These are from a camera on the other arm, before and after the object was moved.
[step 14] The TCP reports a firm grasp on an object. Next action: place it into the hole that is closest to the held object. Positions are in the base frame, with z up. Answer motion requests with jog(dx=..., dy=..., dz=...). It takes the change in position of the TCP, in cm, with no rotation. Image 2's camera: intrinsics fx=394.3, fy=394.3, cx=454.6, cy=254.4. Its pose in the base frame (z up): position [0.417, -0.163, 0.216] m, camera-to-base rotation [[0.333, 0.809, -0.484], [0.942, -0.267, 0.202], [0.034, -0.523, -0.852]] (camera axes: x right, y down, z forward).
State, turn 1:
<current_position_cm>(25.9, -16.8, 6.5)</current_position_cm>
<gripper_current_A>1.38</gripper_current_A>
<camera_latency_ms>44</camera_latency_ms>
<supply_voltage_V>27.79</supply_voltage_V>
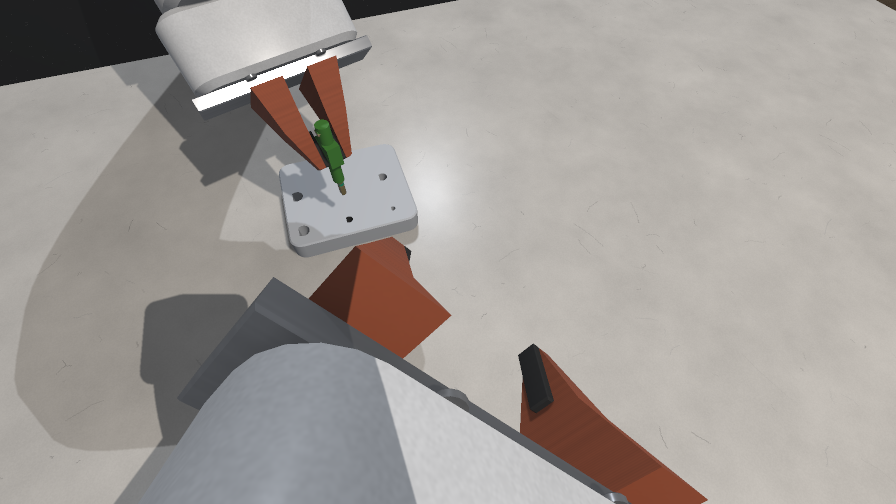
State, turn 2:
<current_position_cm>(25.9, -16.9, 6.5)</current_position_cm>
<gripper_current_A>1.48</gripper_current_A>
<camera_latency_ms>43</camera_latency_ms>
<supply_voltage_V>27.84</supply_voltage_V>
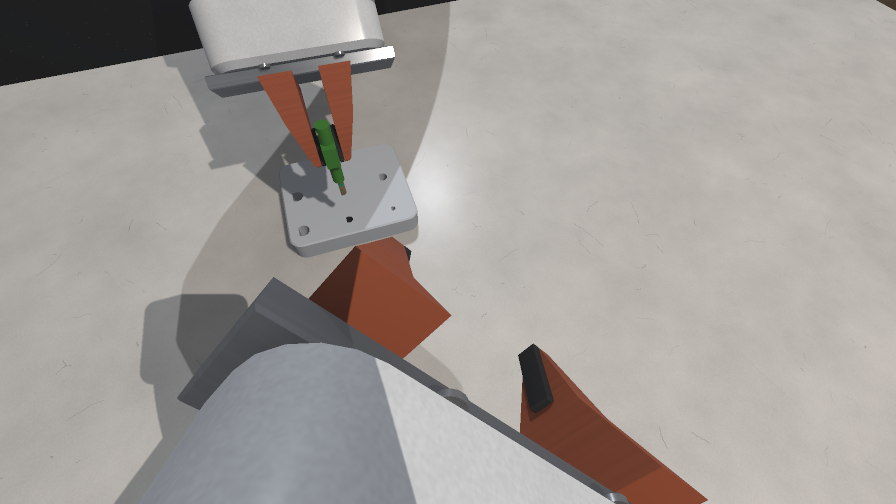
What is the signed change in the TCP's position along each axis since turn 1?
(0.0, -0.1, 0.0)
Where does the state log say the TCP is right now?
(25.9, -16.9, 6.5)
